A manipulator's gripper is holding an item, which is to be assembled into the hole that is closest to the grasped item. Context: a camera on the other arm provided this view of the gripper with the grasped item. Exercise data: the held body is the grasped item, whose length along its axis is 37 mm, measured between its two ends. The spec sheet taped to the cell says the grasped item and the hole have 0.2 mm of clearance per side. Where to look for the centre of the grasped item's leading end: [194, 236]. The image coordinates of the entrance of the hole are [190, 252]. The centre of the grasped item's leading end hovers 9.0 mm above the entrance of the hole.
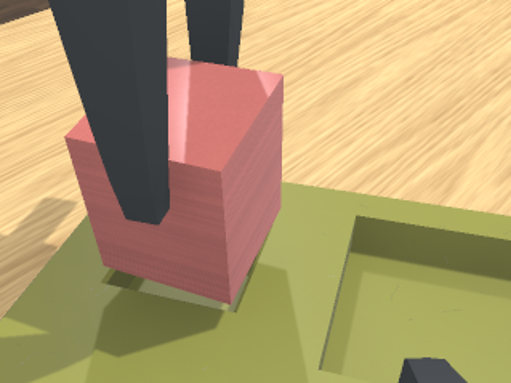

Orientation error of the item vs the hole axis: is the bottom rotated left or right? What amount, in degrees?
right, 3°
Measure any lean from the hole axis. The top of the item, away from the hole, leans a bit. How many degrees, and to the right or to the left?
3° to the left
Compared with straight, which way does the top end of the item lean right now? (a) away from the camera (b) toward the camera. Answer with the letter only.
b
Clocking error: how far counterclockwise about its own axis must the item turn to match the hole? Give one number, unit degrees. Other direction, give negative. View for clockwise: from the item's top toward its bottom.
6
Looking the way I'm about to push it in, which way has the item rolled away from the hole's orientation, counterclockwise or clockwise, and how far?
Clockwise, 6°.
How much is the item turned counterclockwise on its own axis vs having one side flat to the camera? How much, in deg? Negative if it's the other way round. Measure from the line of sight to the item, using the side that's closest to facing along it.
-30
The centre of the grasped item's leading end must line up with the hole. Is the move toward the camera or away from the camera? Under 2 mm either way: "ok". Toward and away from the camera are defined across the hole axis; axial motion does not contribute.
away
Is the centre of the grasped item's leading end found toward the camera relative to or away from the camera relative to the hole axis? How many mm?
toward, 5 mm
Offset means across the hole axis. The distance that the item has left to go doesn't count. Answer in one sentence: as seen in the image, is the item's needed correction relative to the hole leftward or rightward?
Its needed correction is leftward.
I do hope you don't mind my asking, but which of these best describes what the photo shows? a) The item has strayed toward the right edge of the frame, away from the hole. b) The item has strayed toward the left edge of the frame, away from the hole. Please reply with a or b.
a
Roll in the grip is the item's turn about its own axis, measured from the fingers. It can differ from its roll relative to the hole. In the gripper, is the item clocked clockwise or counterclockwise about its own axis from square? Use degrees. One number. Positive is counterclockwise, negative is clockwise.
-6
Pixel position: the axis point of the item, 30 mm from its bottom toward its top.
[181, 132]
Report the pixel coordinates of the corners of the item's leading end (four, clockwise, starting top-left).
[165, 180], [280, 208], [231, 305], [103, 265]
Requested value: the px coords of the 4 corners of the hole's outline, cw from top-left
[156, 206], [268, 226], [233, 309], [105, 280]
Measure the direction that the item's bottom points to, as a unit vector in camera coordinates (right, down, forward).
[0.09, 0.68, 0.72]
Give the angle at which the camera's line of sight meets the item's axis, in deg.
45°
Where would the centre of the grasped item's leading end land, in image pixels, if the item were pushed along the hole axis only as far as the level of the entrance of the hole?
[196, 264]
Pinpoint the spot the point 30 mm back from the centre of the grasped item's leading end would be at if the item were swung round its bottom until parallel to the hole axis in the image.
[188, 122]
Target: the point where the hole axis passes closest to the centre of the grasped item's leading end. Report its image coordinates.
[189, 224]
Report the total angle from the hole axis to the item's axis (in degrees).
8°
